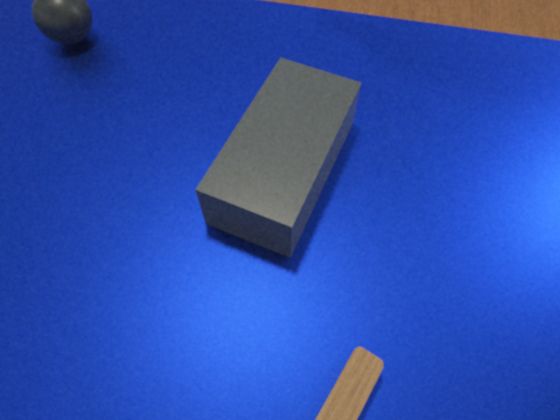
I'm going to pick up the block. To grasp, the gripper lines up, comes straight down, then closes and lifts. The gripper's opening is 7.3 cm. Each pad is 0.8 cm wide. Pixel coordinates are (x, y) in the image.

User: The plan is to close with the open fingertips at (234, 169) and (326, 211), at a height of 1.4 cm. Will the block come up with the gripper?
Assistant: No.
